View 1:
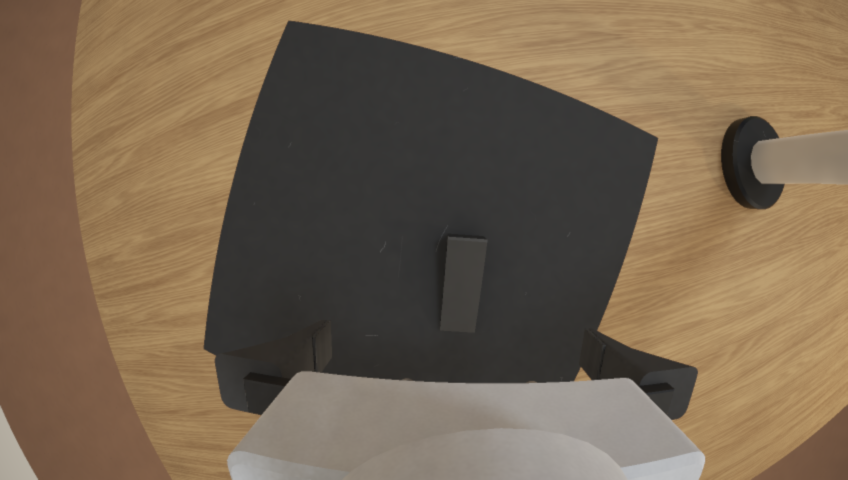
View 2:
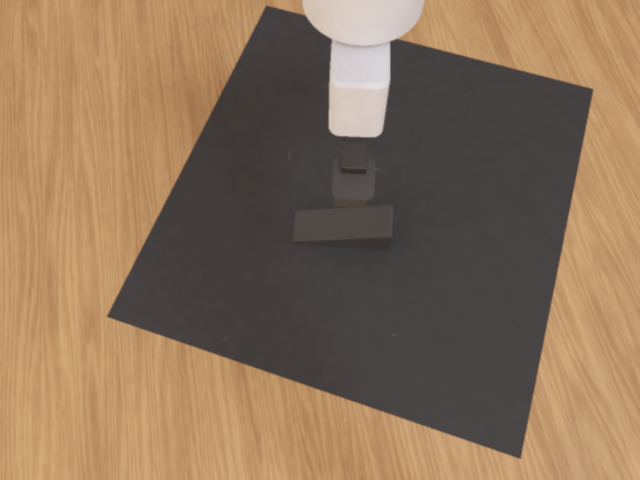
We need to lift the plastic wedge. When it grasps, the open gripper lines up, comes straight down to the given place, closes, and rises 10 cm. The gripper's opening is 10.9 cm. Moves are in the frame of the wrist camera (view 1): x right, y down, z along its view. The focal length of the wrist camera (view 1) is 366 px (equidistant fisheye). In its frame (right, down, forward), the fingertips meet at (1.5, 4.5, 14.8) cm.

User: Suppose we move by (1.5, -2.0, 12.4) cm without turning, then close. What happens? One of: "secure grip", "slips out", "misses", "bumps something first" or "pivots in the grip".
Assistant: secure grip

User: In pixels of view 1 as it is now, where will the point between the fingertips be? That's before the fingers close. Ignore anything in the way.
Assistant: (463, 273)
